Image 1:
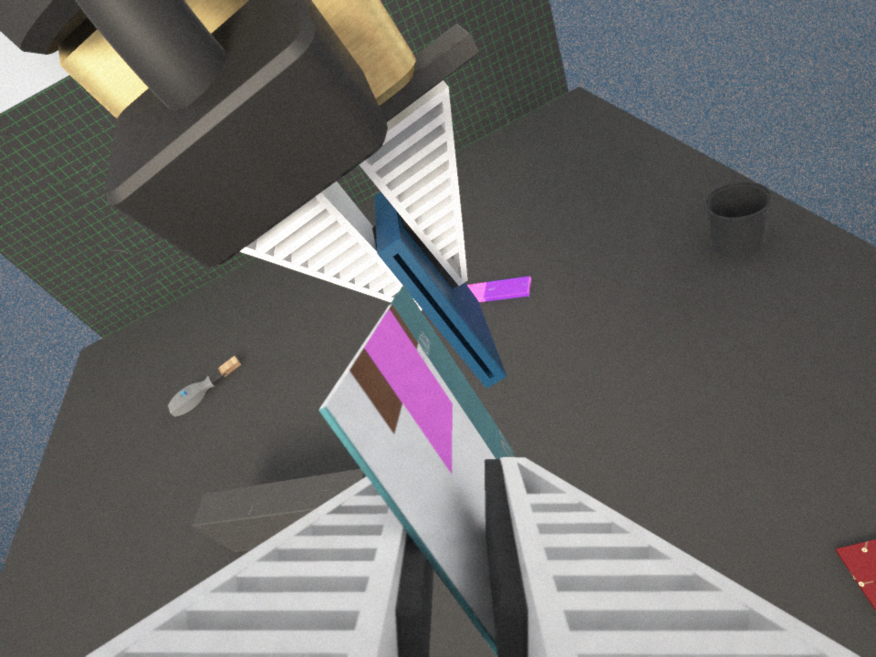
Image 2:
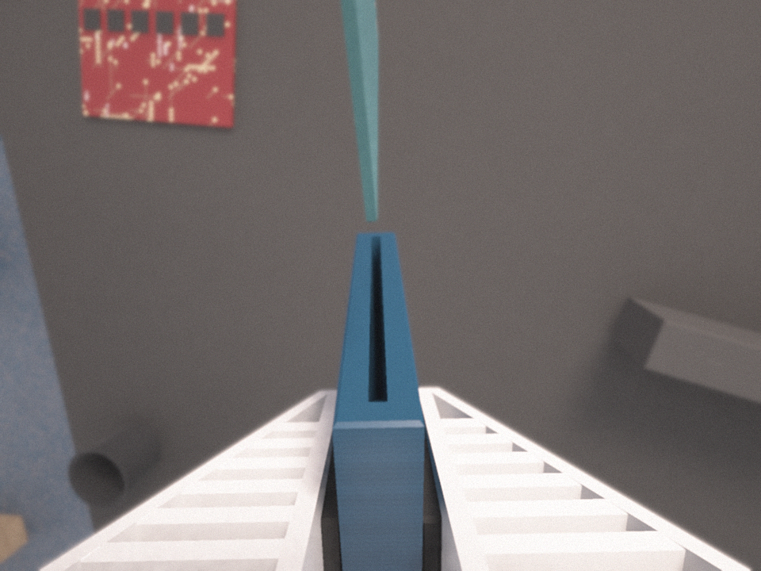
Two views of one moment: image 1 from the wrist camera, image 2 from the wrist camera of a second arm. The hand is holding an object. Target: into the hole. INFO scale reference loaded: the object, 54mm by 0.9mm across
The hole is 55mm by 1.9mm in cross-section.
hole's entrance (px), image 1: x=447, y=321
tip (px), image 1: x=458, y=370
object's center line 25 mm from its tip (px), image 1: x=459, y=404
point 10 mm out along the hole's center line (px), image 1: x=452, y=338
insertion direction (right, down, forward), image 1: [-0.11, -0.51, 0.85]
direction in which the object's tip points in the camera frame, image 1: [0.04, -0.21, 0.98]
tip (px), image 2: x=374, y=101
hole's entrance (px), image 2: x=376, y=288
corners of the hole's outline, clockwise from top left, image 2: x=371, y=237, x=380, y=237, x=387, y=398, x=368, y=399
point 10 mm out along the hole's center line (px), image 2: x=374, y=223
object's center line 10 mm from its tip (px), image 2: x=366, y=12
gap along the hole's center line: 26 mm
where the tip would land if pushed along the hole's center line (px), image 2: x=378, y=289
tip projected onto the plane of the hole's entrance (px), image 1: x=446, y=321
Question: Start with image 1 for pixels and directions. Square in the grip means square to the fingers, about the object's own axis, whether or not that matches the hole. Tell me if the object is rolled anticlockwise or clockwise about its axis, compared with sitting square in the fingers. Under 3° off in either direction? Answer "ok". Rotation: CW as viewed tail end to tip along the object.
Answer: anticlockwise
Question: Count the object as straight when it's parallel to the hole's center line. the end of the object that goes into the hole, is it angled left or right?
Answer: right
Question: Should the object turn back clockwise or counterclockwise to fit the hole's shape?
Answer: counterclockwise
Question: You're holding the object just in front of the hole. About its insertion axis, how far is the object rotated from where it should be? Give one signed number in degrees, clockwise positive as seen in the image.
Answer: +2°
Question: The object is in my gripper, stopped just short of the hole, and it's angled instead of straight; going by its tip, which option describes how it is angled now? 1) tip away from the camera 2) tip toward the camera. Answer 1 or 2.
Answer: 1
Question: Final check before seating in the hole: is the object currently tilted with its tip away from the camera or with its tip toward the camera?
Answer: It is tilted with its tip 20° away from the camera.
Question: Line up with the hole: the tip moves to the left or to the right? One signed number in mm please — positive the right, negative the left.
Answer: 0
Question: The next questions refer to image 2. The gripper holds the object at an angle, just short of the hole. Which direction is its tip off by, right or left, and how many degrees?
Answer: Right, 4 degrees
